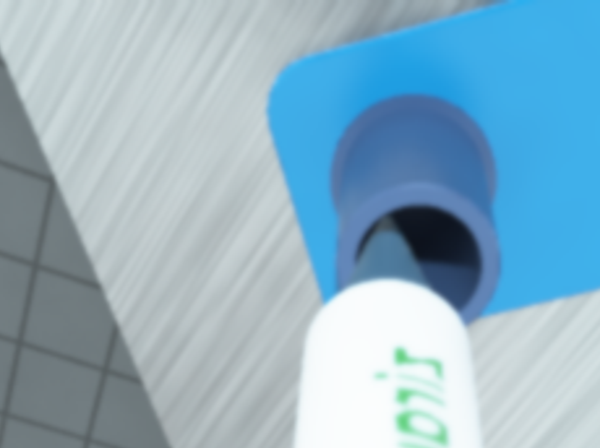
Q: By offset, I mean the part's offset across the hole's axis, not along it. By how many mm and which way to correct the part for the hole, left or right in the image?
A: 4.3 mm right
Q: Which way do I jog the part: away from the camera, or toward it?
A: away
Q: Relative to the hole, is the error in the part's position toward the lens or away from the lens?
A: Toward the lens
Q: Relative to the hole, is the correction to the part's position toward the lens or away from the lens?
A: Away from the lens
